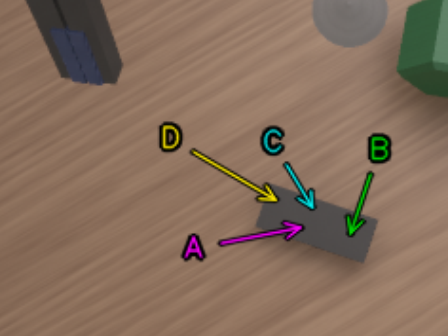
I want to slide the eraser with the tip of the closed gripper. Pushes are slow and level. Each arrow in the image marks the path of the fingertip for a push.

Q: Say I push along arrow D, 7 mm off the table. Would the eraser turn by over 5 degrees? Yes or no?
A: No

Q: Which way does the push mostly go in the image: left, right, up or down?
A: right

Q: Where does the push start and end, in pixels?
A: From [193, 151] to [275, 199]
